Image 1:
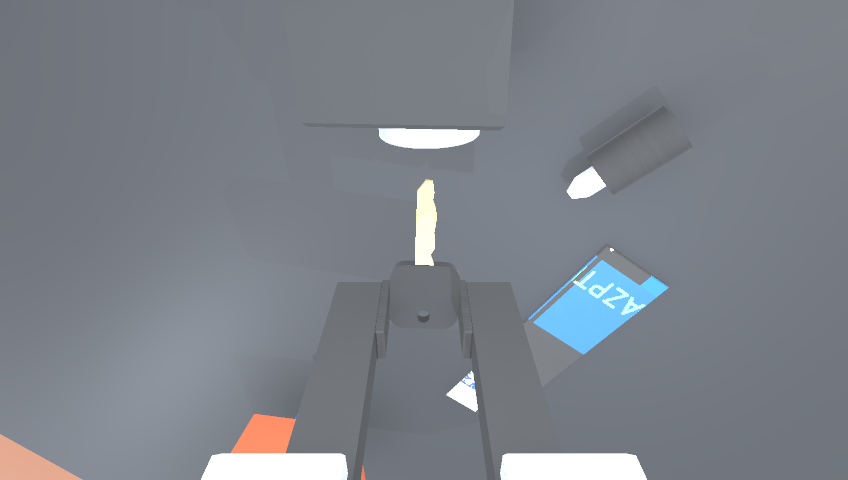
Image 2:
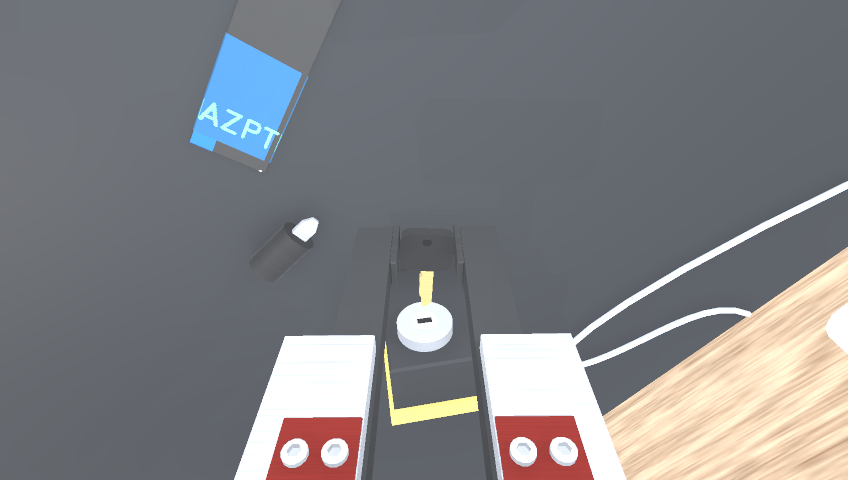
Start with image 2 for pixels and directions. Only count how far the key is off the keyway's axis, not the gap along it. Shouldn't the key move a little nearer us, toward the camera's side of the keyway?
No
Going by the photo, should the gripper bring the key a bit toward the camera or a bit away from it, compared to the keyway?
A bit away from the camera, 1.6 mm.
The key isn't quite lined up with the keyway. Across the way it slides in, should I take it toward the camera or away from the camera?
away
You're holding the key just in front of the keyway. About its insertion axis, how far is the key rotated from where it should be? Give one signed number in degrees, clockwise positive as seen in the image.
+9°
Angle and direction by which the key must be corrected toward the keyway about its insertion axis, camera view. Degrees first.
9° counterclockwise
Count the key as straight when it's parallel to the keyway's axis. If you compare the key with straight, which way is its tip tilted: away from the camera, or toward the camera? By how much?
Away from the camera, 11 degrees
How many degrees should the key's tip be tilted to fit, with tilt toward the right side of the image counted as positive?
3°
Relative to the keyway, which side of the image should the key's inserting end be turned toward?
Right
